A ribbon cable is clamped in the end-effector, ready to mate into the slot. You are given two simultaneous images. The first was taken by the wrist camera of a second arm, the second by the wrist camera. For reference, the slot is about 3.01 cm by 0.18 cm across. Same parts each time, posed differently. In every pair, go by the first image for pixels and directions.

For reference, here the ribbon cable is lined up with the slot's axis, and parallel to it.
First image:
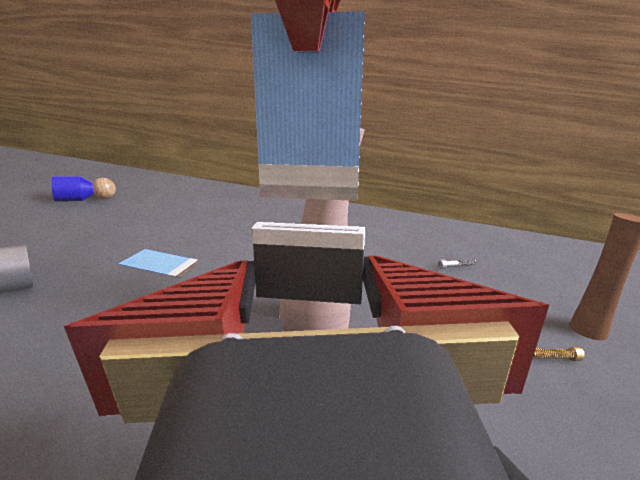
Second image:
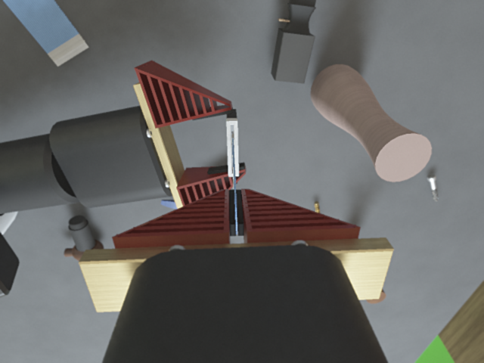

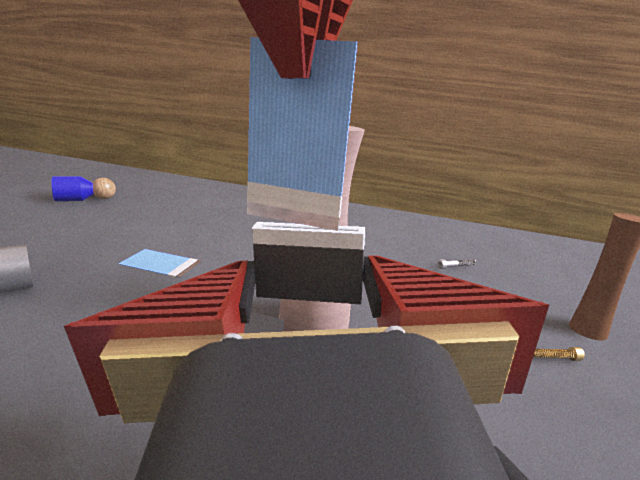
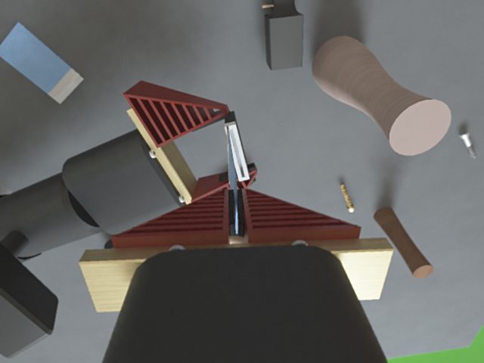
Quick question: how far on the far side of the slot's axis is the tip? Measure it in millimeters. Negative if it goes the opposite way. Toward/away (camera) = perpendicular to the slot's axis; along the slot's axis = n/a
-3
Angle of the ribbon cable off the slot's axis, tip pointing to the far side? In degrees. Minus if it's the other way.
-1
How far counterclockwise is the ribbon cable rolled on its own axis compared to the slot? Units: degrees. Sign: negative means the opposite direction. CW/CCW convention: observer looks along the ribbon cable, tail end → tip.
-13
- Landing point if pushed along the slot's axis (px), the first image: (291, 231)

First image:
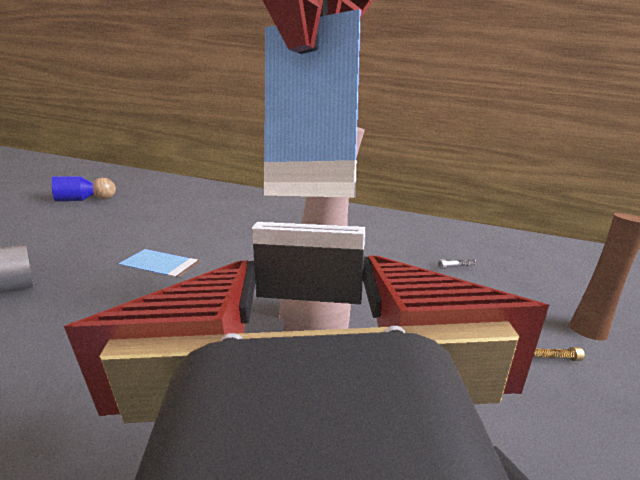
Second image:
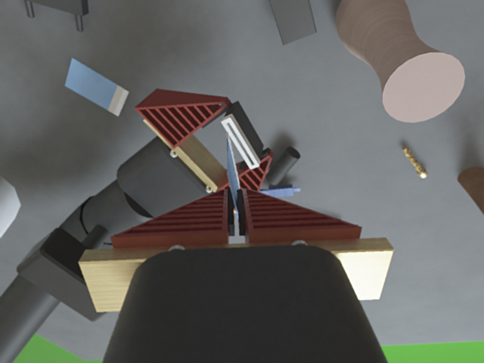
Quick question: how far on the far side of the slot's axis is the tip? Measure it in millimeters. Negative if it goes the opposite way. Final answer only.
-3
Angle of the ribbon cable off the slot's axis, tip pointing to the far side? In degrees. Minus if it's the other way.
-15
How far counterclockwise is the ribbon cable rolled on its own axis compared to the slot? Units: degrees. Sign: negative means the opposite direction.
-18
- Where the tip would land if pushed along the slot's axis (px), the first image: (307, 230)

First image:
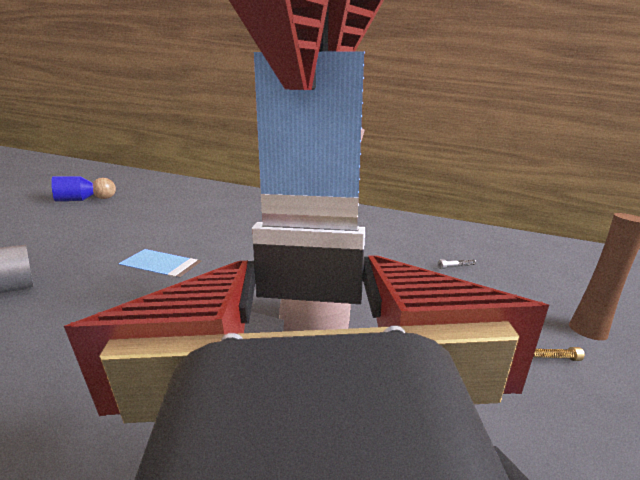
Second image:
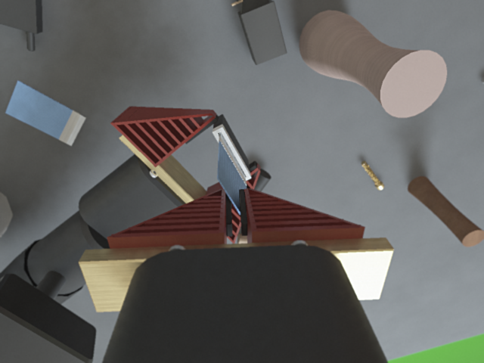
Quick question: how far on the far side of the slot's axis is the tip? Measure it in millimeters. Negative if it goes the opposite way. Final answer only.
0
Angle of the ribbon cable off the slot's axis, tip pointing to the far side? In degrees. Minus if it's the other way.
0
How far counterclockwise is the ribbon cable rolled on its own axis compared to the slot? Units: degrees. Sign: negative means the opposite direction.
0
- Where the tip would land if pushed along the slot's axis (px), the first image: (309, 227)

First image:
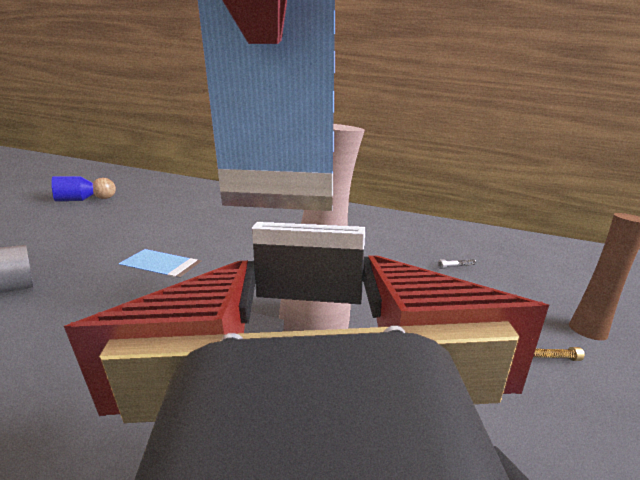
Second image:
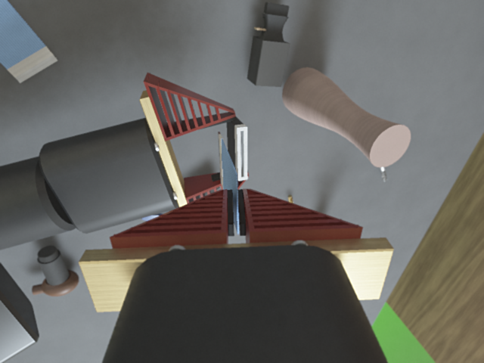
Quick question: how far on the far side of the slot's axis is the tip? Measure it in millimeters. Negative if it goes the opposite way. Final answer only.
-15
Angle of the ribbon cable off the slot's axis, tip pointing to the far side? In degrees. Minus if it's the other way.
6
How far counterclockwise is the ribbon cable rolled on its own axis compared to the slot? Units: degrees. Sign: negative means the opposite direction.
0
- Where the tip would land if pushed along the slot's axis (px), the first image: (278, 246)
